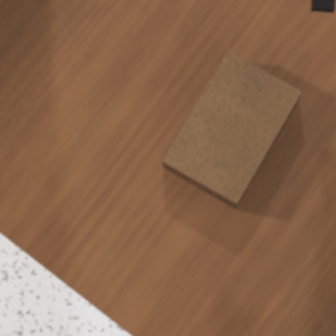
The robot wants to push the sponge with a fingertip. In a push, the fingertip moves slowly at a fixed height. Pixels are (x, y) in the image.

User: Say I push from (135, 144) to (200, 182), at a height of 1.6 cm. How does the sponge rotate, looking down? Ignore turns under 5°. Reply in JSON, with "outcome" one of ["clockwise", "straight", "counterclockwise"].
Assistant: {"outcome": "counterclockwise"}
